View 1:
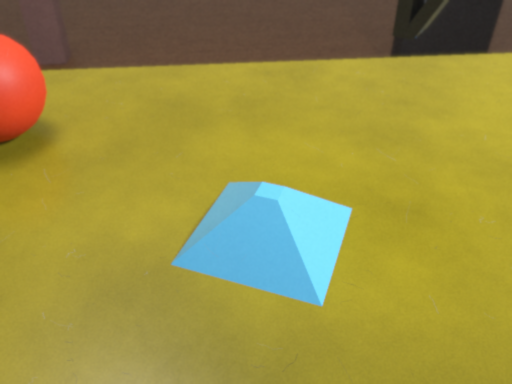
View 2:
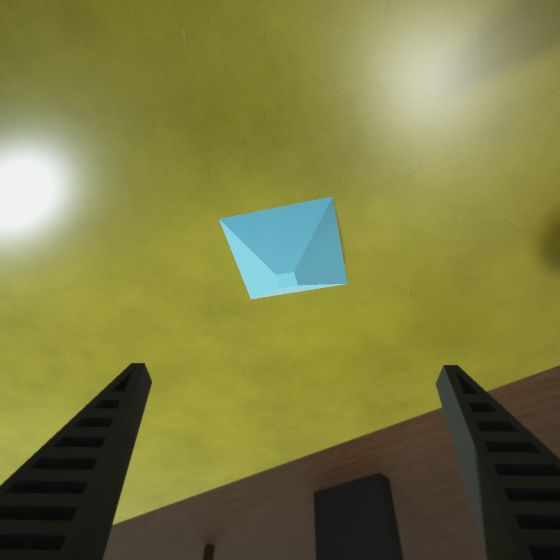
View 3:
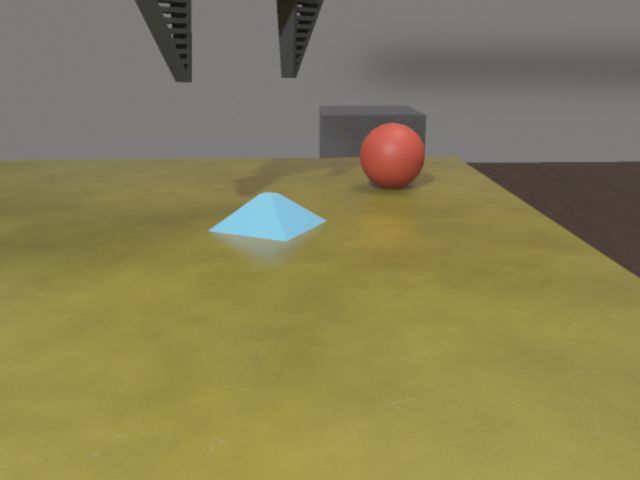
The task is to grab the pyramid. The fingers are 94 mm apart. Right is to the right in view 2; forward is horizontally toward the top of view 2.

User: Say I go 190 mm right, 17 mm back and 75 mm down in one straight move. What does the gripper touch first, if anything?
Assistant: The ball
